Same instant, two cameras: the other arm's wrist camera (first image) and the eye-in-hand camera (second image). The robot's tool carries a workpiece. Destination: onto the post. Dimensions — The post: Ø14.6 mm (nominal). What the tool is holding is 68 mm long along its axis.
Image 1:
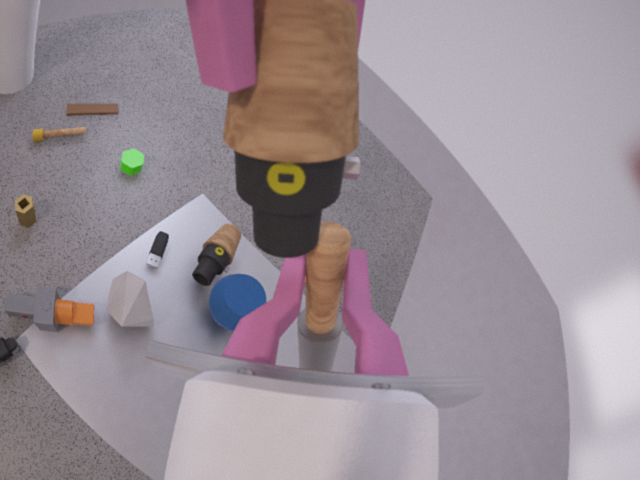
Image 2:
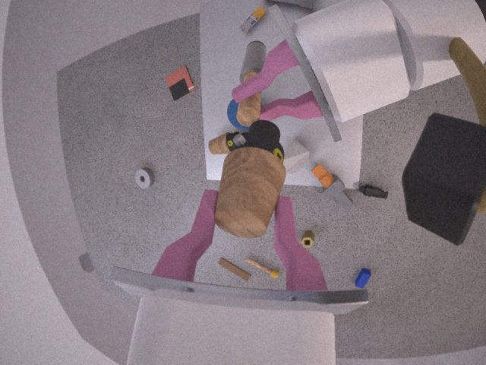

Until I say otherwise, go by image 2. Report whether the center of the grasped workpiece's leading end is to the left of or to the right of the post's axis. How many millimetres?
10.9 mm right

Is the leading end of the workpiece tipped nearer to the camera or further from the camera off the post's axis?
Nearer

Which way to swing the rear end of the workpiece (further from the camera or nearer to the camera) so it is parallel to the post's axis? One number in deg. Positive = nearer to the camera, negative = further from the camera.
2.5

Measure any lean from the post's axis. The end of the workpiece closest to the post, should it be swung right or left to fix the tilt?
It should be swung left.

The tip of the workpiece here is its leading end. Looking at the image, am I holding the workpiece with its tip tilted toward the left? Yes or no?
No

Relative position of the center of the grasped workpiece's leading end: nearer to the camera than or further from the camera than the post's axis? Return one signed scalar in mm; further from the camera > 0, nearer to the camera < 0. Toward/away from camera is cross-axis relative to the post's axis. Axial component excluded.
8.8
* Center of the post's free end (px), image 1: (329, 233)
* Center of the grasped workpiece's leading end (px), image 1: (286, 236)
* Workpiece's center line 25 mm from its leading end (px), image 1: (289, 164)
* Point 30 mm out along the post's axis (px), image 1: (336, 155)
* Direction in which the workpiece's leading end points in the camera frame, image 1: [-0.10, 0.76, 0.64]
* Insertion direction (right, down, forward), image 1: [-0.04, 0.67, 0.74]
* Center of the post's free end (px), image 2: (248, 118)
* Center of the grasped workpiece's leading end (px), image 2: (264, 132)
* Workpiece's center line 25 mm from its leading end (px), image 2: (257, 159)
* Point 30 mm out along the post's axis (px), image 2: (244, 149)
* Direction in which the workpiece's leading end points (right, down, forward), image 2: [0.22, -0.75, 0.62]
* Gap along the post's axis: 1.6 mm
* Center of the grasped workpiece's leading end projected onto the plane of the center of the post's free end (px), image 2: (264, 131)
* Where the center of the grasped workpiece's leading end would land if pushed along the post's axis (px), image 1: (286, 239)
